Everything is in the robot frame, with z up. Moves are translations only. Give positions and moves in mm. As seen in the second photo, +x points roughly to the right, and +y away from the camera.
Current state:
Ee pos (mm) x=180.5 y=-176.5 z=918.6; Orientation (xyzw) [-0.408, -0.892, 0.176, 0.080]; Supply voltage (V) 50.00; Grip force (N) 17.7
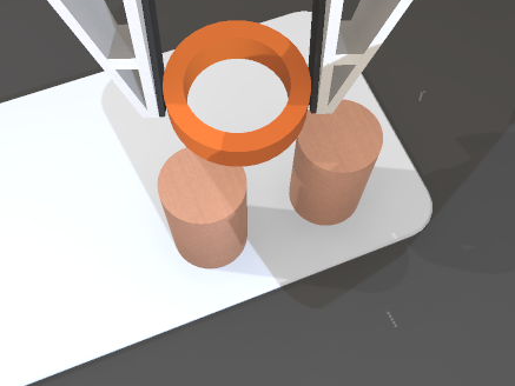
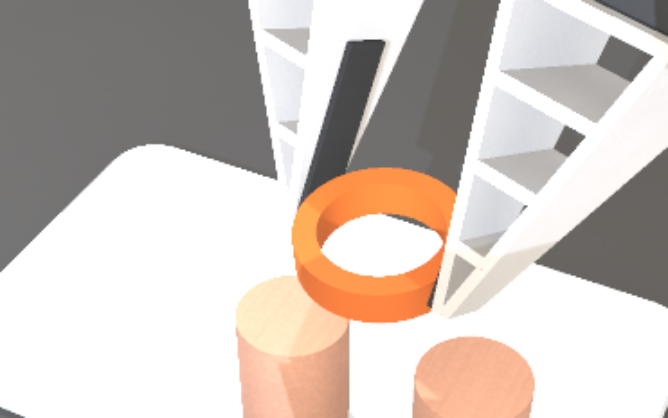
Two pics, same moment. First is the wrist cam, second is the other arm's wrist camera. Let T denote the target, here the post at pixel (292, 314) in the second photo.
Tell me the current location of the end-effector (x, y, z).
x=180.5 y=-176.5 z=918.6
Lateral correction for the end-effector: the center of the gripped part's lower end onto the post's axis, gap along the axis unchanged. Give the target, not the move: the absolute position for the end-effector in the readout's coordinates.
x=166.1 y=-178.6 z=918.6
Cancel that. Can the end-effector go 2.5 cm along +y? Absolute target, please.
x=180.5 y=-151.5 z=918.6
